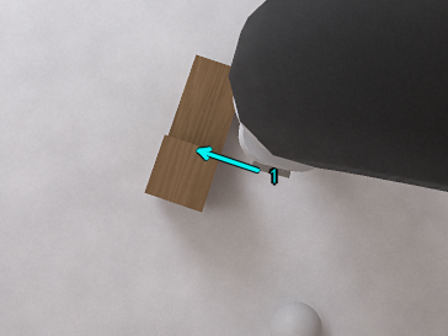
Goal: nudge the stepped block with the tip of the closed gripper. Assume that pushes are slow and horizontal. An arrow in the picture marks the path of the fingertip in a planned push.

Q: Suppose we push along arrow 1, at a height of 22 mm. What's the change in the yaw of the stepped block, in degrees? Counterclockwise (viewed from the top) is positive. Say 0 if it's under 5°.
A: 0
